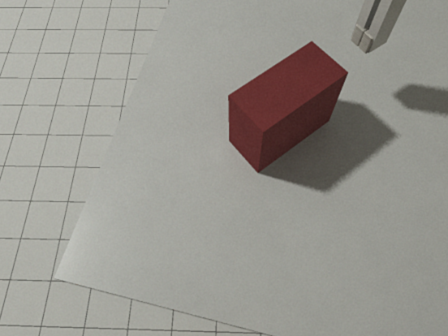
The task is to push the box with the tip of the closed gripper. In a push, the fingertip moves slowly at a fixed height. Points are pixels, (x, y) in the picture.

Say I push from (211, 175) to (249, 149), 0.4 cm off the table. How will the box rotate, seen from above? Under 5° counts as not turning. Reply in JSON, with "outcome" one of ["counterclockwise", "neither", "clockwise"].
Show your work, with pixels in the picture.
In the picture, it goes mostly right.
The center of mass is at (283, 109). Projected to the push's height, it's at (280, 127).
The push's line passes through the center of mass.
Pushing right, through the center of mass, slides it with almost no turn.
Answer: {"outcome": "neither"}
